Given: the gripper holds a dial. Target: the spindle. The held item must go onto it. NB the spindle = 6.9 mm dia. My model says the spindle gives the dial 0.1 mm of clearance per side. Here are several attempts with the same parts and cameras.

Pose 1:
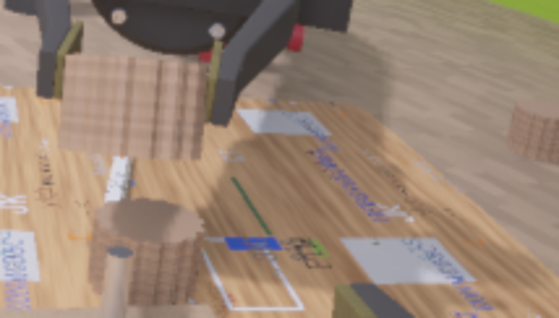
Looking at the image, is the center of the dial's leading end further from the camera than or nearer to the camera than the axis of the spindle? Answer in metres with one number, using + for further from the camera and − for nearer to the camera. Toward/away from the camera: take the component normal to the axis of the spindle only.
-0.0034
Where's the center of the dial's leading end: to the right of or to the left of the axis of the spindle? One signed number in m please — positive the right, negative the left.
-0.0006
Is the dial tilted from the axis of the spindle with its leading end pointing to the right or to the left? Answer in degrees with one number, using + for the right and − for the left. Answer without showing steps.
1
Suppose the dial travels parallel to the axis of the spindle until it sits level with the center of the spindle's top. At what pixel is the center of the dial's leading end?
[117, 257]
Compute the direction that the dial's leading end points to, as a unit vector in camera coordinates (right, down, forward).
[-0.08, 1.00, -0.02]
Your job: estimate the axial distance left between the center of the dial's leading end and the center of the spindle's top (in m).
0.0284 m

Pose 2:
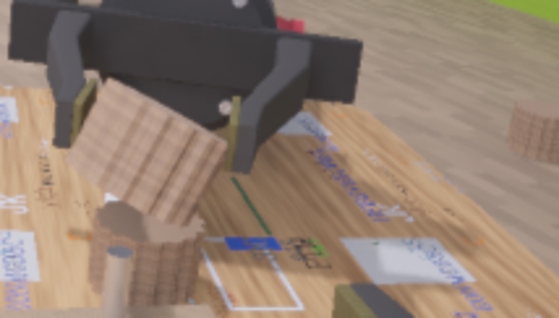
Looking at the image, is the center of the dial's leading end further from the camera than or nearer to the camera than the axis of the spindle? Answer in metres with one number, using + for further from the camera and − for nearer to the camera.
-0.0023
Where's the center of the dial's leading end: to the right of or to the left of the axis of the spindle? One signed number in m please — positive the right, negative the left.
-0.0003
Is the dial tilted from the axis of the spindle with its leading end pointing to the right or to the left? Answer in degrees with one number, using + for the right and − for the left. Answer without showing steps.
-23
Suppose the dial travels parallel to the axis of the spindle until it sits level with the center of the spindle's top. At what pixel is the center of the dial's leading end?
[118, 255]
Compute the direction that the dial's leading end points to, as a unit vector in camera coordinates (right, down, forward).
[-0.48, 0.88, 0.08]
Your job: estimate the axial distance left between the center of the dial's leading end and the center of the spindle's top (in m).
0.0178 m

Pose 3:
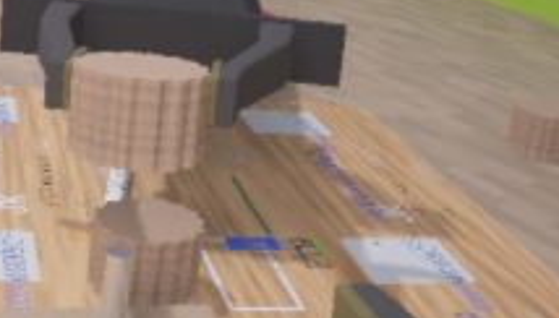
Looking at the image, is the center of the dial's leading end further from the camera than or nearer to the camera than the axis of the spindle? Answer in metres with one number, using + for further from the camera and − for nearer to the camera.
0.0083
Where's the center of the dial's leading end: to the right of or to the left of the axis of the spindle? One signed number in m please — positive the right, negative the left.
0.0006
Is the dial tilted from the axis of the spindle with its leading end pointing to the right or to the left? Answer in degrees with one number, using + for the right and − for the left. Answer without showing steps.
1
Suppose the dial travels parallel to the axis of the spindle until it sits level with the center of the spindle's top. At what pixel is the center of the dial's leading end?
[124, 238]
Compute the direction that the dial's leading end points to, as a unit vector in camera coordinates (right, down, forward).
[-0.06, 0.97, 0.22]
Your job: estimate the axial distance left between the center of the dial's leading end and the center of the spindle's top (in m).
0.0247 m

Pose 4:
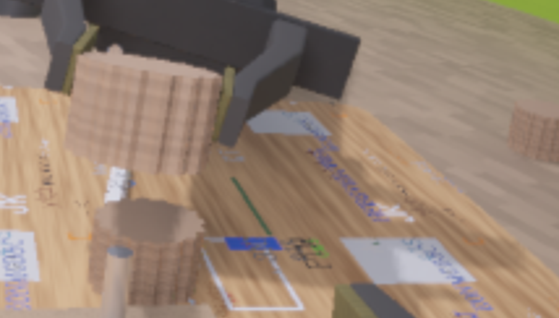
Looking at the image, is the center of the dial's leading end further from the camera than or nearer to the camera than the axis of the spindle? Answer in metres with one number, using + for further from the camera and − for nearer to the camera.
-0.0057
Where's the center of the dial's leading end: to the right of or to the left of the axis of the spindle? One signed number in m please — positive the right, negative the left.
0.0010
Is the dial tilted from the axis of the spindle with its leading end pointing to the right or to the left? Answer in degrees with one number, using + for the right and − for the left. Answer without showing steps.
-3
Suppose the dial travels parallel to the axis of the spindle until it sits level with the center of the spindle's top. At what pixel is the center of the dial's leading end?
[122, 262]
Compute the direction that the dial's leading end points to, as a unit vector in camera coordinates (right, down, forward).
[-0.15, 0.98, 0.13]
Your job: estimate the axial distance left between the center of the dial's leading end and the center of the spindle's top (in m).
0.0286 m

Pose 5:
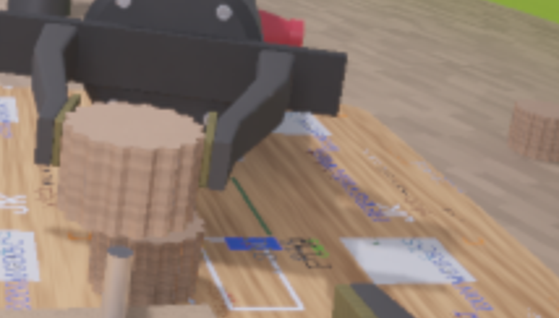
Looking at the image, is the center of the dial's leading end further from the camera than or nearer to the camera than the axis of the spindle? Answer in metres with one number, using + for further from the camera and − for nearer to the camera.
0.0000
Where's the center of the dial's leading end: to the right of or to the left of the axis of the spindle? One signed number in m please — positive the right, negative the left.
0.0000
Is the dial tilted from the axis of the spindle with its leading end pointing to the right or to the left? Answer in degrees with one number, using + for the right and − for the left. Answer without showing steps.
0
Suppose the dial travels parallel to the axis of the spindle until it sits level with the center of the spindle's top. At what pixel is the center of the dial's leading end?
[120, 251]
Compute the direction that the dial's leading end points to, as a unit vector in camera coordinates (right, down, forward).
[-0.07, 0.96, 0.28]
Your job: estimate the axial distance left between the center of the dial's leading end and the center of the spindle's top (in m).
0.0121 m

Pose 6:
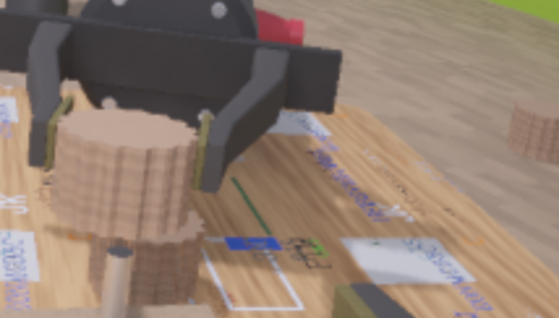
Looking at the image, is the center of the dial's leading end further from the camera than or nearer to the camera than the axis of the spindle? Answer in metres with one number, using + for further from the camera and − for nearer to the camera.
0.0002
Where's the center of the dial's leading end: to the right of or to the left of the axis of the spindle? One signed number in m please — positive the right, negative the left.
-0.0016
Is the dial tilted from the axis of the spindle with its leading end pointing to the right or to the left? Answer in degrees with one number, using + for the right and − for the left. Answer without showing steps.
0
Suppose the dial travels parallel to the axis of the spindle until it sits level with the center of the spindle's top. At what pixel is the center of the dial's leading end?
[114, 250]
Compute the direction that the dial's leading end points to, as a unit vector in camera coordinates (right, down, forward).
[-0.08, 0.97, 0.23]
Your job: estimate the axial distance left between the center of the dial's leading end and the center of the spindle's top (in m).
0.0108 m

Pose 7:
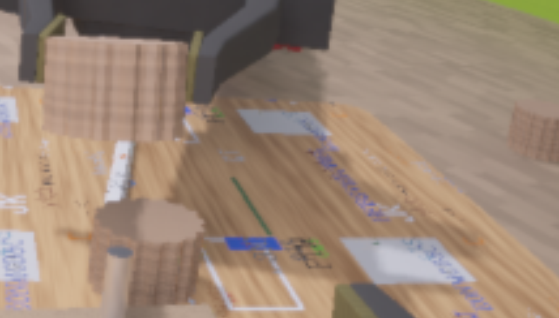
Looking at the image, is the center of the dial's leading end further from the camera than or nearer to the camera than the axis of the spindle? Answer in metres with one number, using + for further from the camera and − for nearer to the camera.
0.0015
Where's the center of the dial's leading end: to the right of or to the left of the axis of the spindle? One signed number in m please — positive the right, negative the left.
-0.0051
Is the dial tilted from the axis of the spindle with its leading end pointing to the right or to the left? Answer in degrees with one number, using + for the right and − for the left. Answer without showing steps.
3
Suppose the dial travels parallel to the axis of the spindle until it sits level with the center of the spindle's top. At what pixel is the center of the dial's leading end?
[100, 247]
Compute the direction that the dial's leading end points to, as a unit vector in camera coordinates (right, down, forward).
[-0.04, 1.00, 0.08]
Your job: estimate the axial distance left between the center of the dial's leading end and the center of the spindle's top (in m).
0.0319 m

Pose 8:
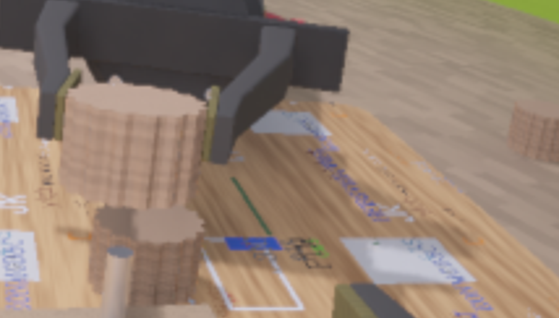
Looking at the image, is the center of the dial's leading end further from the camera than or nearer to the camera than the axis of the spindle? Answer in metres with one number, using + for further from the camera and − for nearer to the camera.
0.0014
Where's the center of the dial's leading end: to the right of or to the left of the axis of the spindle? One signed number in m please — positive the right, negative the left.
-0.0001
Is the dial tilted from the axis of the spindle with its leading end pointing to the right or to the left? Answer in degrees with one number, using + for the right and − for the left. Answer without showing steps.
0
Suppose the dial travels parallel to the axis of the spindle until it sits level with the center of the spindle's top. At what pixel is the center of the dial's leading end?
[120, 249]
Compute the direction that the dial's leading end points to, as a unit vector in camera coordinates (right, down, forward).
[-0.09, 0.98, 0.20]
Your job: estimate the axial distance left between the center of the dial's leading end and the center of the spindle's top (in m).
0.0179 m
